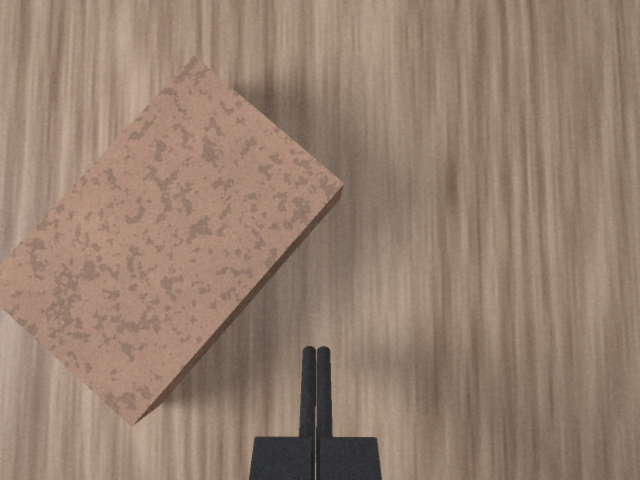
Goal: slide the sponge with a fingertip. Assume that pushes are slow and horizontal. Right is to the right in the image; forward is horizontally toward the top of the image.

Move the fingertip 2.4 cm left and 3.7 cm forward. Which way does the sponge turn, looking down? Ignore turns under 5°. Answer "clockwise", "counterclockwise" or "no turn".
counterclockwise

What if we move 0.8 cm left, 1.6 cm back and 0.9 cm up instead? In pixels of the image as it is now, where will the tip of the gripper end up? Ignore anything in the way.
(290, 413)

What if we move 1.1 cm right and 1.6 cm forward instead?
(350, 310)

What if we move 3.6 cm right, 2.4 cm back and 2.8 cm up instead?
(447, 461)
